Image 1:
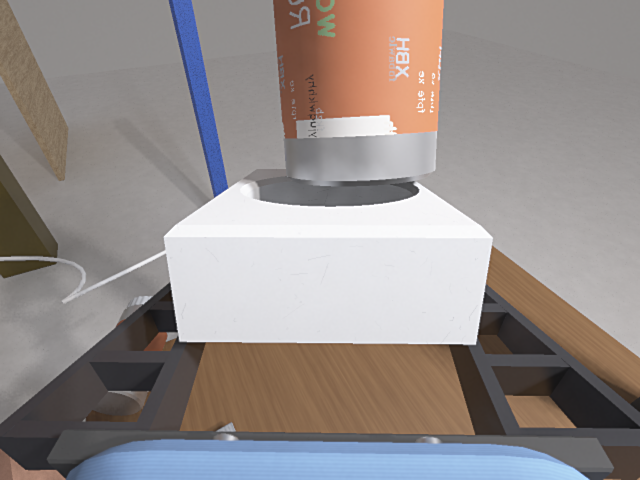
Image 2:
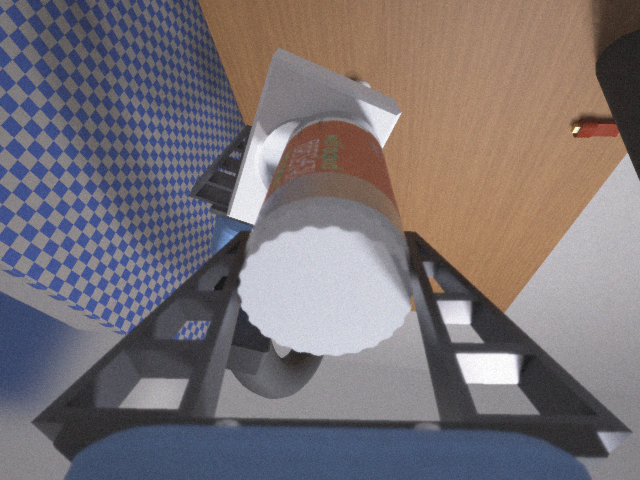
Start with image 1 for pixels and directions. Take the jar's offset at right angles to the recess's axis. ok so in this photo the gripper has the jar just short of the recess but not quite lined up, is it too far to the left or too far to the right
too far to the right
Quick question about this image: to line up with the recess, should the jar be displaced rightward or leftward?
It should be displaced leftward.
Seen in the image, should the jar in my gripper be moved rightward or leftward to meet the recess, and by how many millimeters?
Leftward, 10.7 mm
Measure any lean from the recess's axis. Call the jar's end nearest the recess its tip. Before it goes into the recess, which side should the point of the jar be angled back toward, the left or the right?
It should be angled back toward the left.
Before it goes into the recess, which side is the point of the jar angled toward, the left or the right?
It's angled toward the right.
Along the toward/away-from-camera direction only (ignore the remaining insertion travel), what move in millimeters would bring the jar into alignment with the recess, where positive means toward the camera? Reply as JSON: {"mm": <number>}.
{"mm": 13.1}
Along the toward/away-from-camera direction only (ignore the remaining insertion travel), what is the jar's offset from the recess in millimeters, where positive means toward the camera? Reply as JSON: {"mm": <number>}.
{"mm": -13.1}
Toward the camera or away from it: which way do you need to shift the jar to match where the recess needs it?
Toward
